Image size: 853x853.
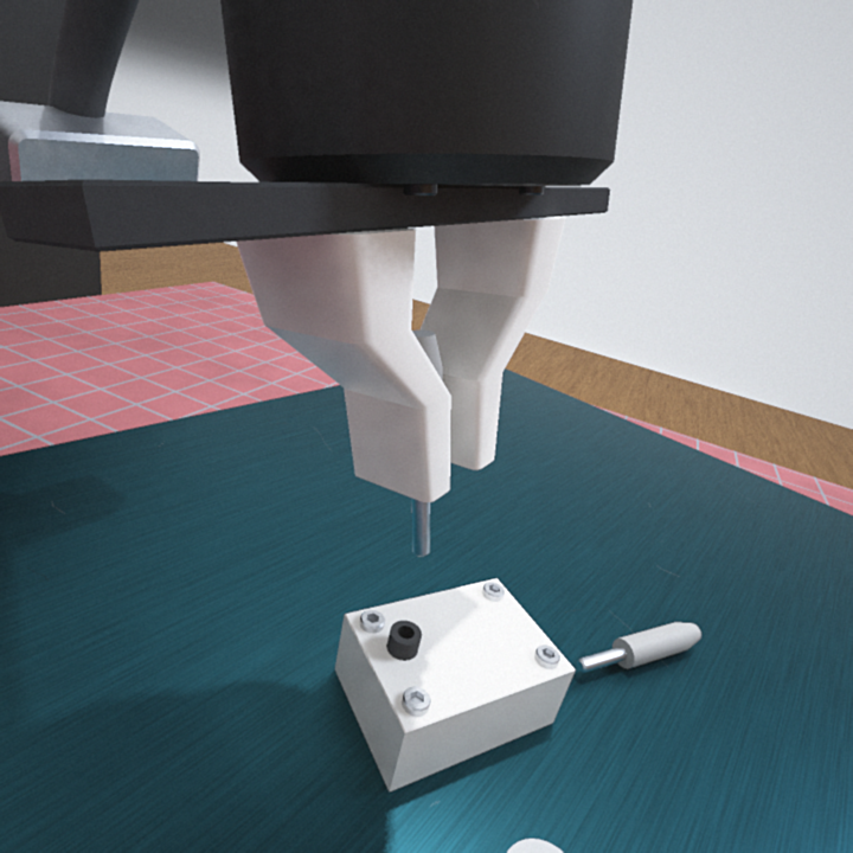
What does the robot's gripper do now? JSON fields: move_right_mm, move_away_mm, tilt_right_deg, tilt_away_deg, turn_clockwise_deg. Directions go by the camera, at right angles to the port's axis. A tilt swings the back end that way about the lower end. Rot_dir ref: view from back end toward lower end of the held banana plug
{"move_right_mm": 0.9, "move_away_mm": -0.8, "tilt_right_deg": 11, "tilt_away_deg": -1, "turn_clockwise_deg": 0}
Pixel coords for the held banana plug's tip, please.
(421, 552)
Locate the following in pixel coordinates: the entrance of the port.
(406, 632)
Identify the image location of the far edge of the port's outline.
(407, 626)
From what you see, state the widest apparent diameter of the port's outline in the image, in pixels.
17 px
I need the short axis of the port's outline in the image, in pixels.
13 px
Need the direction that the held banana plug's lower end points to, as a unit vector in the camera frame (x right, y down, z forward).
[0.00, 0.92, 0.39]
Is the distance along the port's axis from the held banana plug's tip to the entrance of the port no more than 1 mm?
no
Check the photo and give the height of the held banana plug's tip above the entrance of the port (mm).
23.8 mm
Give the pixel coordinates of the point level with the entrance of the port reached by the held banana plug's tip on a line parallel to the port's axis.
(403, 628)
